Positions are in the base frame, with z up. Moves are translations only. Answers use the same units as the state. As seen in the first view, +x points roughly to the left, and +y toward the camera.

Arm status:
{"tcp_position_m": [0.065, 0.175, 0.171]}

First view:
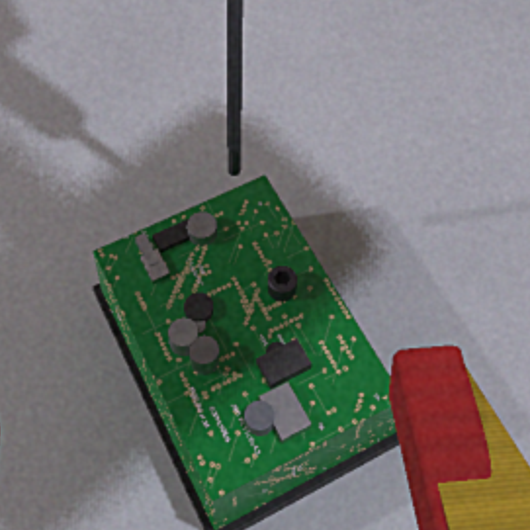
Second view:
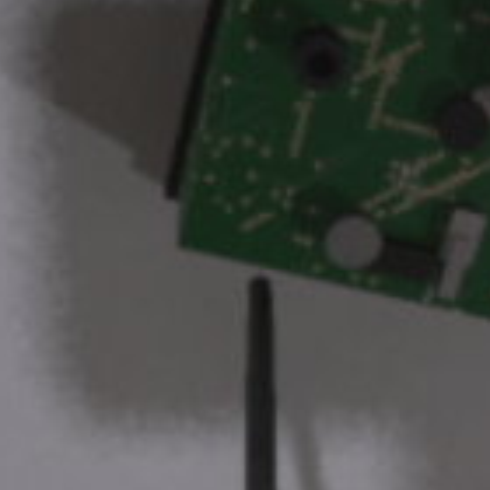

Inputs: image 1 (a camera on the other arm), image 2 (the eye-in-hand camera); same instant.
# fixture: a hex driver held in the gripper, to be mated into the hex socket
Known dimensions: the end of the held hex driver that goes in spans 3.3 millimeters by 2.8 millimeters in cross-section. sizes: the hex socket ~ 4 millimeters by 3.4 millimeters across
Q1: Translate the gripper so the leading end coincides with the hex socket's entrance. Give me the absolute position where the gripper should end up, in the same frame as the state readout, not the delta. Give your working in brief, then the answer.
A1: Now at [0.065, 0.175, 0.171]
Move by [-0.010, 0.024, -0.007]
x: 0.065 - 0.010 = 0.055
y: 0.175 + 0.024 = 0.199
z: 0.171 - 0.007 = 0.164
=> [0.055, 0.199, 0.164]

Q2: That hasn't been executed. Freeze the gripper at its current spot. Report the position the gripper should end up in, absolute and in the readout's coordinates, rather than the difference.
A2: [0.065, 0.175, 0.171]
